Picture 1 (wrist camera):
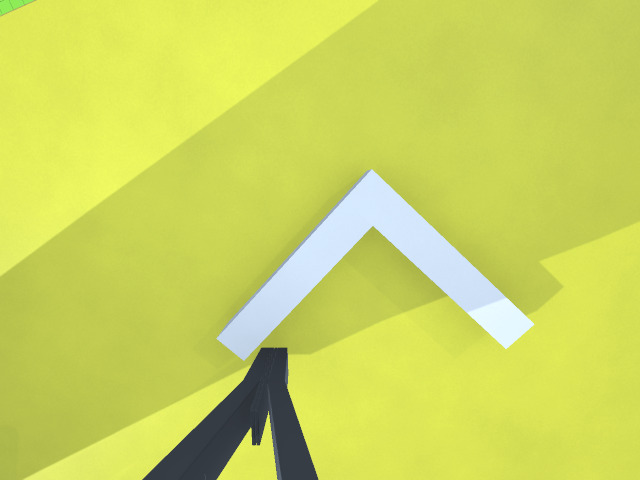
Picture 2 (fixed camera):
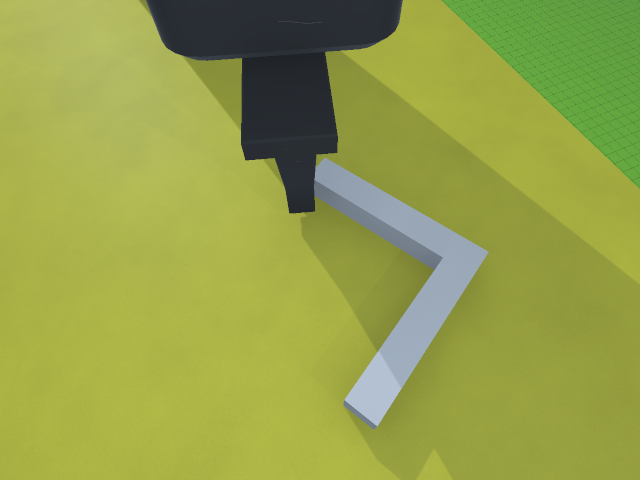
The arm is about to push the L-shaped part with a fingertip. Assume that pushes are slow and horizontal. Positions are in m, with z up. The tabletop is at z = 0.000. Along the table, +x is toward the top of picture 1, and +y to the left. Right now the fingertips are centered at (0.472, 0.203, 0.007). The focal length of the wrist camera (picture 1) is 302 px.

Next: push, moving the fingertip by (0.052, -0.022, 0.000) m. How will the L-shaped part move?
It slides, and turns clockwise by about 25° (seen from above).
